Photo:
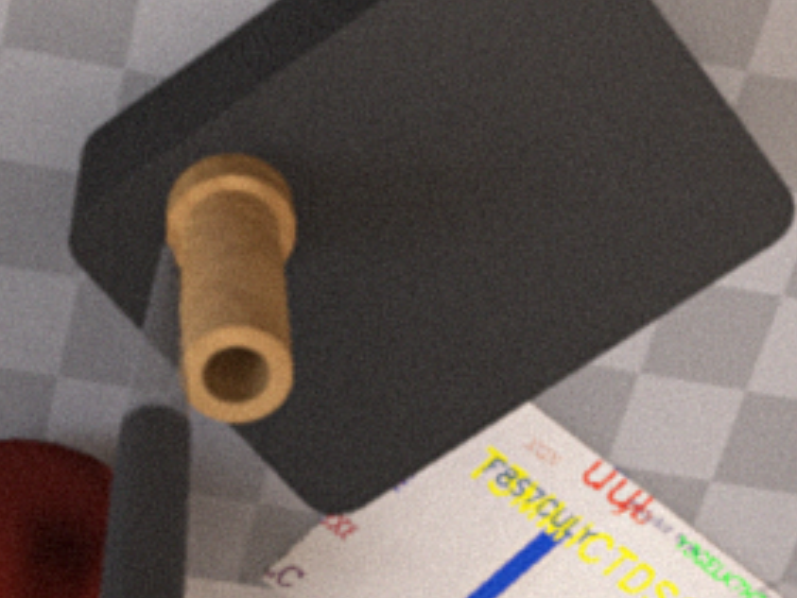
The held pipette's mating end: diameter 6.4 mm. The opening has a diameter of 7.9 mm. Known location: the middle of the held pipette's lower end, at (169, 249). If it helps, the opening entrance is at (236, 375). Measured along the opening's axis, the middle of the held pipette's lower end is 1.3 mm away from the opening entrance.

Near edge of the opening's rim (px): (236, 345)
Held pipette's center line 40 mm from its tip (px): (148, 518)
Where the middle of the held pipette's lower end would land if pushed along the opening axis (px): (169, 242)
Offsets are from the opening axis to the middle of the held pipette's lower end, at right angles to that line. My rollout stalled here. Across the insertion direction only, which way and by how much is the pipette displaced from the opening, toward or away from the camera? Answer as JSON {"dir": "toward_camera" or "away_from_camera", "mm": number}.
{"dir": "toward_camera", "mm": 17}
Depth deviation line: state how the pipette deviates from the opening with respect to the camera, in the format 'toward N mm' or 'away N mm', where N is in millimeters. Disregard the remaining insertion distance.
toward 17 mm
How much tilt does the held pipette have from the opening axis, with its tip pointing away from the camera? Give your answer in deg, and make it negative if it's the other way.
-1
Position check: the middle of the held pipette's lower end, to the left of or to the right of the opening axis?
Left
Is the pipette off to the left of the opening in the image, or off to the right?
It's off to the left.
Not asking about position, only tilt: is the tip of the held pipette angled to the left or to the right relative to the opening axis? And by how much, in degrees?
Right, 1°
